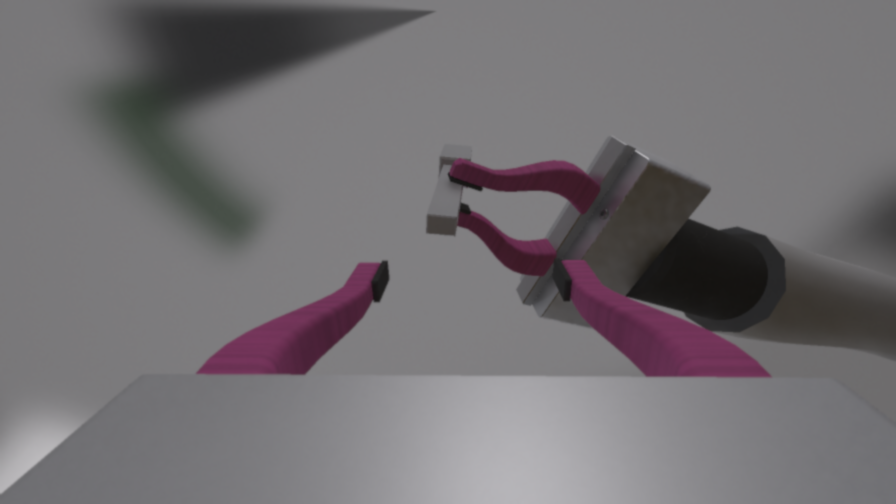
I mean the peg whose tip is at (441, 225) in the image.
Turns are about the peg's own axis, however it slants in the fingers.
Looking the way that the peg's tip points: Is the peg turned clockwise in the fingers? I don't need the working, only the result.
yes
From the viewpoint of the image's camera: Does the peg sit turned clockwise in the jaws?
no
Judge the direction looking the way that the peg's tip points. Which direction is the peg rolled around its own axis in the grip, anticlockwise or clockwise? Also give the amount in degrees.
clockwise, 19°
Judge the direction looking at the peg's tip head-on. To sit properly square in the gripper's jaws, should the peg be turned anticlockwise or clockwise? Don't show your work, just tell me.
clockwise
